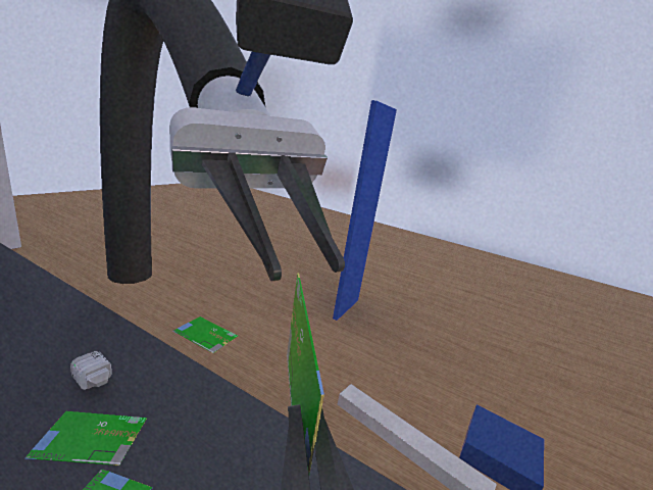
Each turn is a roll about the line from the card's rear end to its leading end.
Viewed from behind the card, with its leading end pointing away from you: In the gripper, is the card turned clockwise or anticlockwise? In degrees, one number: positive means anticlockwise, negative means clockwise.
-13

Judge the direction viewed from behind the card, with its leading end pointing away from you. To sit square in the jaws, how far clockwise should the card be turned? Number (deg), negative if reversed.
-13

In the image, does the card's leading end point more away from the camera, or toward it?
Away

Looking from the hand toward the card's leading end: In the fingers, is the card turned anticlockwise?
No
